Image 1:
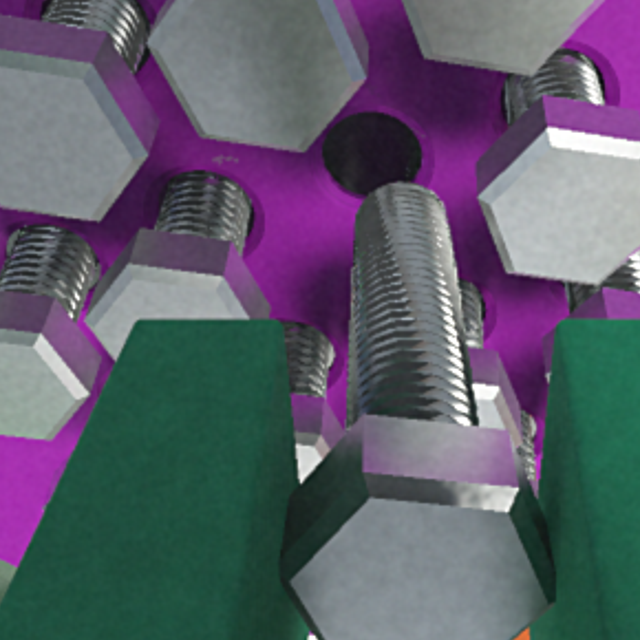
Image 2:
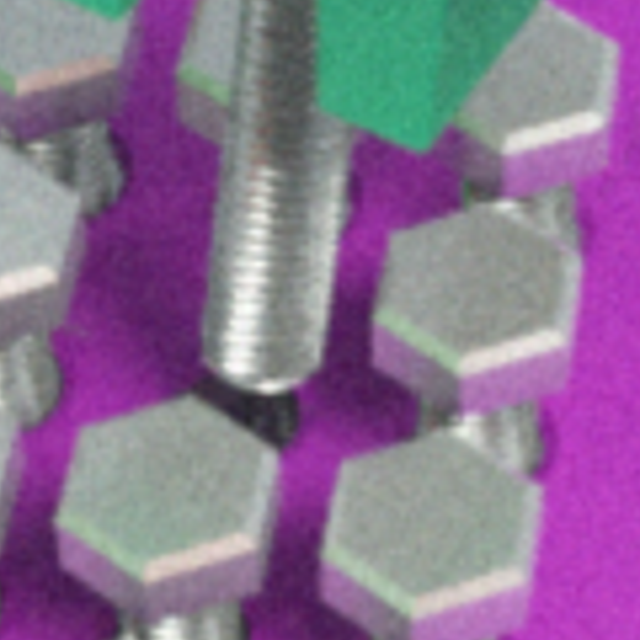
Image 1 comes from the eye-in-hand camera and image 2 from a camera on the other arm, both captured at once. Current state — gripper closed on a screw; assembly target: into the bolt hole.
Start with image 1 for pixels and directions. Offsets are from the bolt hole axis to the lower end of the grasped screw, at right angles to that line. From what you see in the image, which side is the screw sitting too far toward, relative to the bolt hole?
The right
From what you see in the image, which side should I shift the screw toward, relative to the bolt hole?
The left
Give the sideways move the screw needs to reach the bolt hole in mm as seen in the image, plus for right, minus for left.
-3 mm
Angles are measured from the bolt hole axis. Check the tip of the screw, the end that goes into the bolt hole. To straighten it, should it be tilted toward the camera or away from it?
Toward the camera
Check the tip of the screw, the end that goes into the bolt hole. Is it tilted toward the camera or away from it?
Away from it
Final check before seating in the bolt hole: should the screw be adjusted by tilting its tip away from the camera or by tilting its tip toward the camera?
It should be adjusted by tilting its tip 11° toward the camera.
